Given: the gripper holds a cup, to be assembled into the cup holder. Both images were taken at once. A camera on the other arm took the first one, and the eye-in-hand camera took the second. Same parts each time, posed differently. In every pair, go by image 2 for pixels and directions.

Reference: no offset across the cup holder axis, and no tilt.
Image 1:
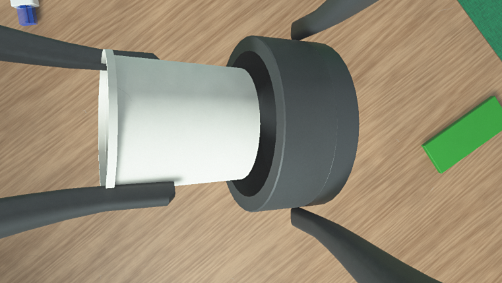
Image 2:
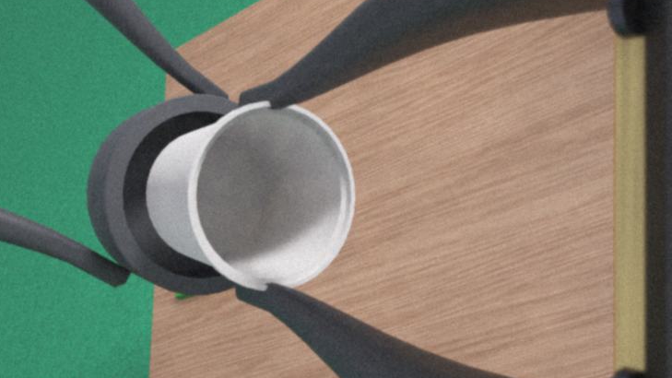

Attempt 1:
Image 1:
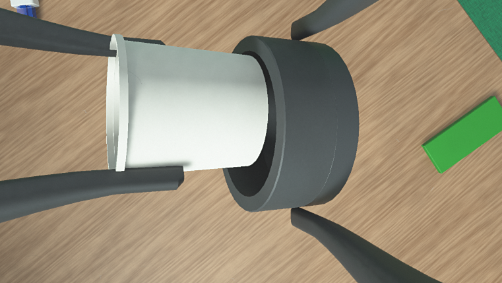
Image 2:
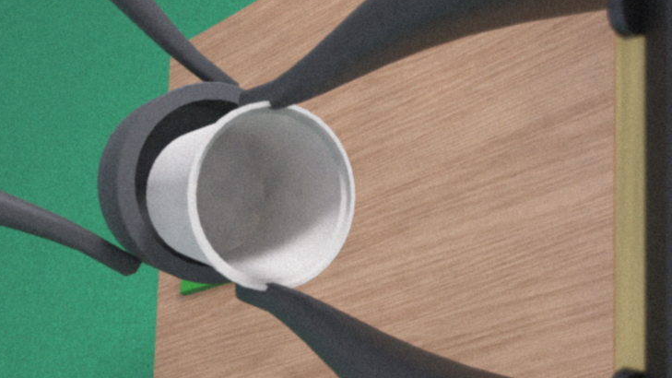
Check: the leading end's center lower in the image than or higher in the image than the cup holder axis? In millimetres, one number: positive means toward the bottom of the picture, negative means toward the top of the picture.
3
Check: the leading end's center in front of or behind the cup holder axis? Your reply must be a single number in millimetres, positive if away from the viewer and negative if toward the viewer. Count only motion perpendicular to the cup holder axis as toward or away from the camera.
-3

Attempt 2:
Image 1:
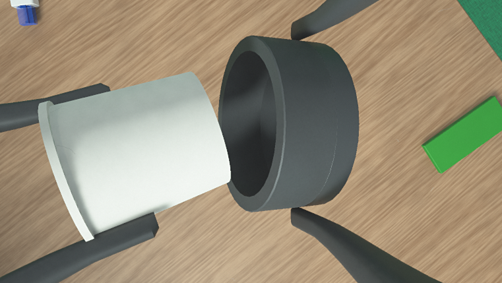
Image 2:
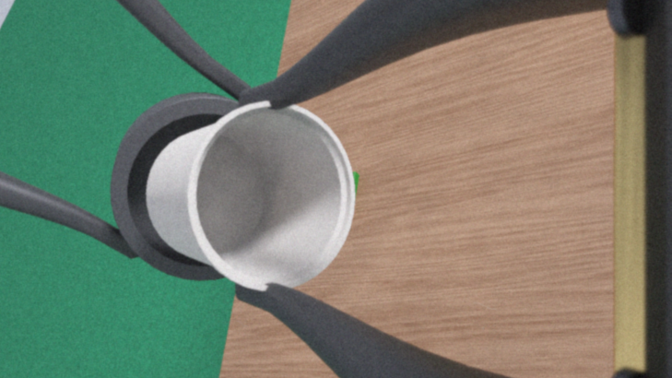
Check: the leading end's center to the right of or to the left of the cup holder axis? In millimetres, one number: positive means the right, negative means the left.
-1
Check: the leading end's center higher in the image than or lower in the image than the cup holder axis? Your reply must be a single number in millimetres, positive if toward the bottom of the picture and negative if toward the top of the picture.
-2

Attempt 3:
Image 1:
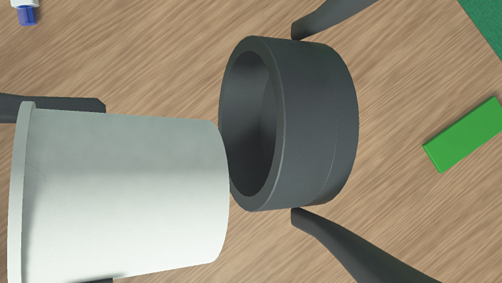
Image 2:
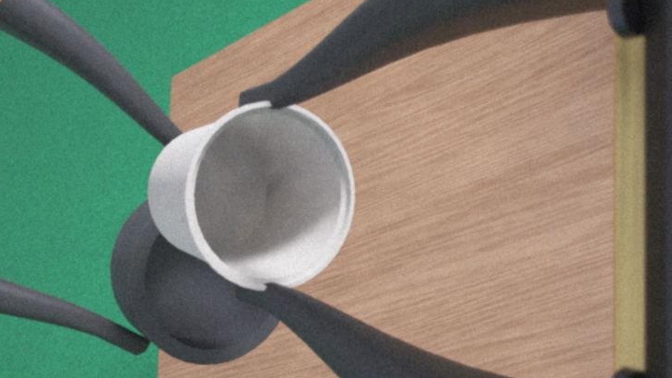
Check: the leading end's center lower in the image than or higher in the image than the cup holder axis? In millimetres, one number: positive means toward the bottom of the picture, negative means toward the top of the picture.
-24
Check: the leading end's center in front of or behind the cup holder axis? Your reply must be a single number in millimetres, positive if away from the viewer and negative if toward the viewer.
-16

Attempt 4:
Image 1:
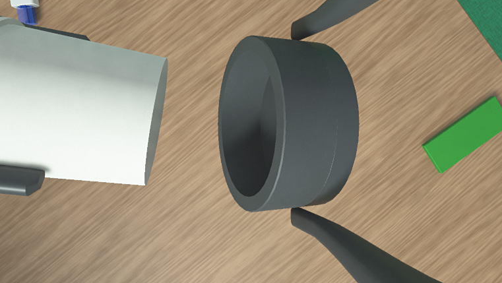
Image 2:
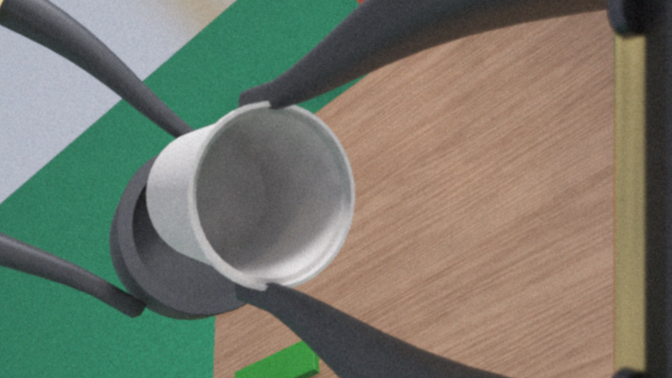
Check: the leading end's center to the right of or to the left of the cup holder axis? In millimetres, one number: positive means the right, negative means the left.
-6
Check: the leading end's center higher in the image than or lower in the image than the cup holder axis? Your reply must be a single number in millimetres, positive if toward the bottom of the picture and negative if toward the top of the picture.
-3

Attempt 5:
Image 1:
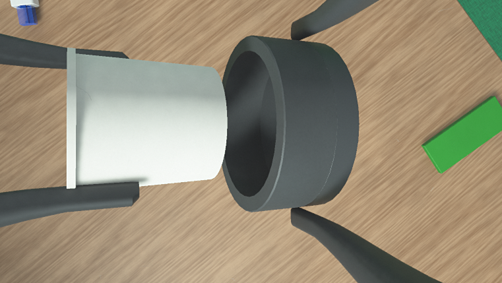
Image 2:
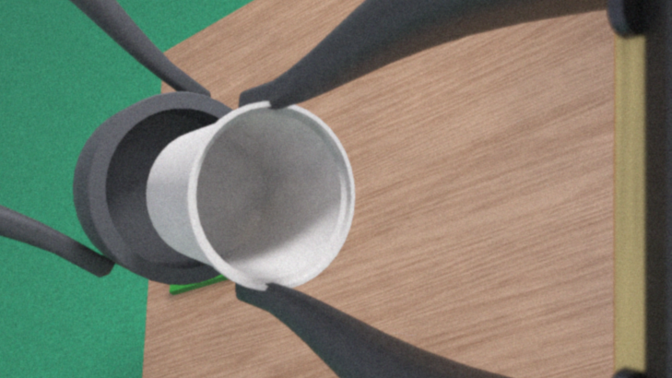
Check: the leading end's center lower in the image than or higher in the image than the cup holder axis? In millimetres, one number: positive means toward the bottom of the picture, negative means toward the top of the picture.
2
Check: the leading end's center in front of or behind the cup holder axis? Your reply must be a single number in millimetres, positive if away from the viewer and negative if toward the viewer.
3
